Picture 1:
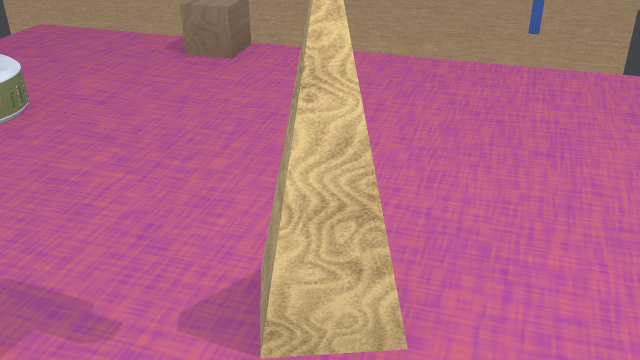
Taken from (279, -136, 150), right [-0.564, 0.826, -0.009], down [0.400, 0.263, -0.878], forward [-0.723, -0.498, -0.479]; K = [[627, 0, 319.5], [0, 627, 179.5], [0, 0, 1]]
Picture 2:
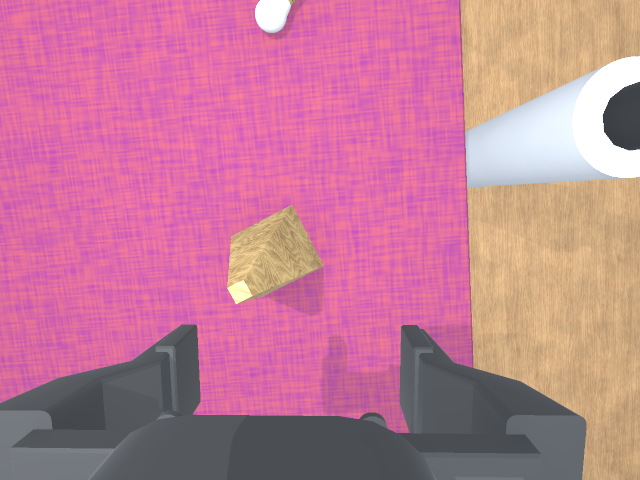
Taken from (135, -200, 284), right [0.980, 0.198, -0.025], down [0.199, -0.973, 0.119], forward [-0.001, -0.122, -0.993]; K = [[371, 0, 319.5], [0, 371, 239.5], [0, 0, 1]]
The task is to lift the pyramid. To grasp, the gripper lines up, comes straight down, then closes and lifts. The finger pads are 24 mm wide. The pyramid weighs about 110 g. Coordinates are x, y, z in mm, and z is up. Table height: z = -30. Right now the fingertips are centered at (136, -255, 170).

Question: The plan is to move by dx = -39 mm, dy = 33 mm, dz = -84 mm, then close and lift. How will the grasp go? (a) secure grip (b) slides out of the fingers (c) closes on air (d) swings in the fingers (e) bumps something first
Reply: c

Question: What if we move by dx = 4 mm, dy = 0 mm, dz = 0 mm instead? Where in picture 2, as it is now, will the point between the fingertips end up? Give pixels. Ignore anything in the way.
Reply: (312, 367)
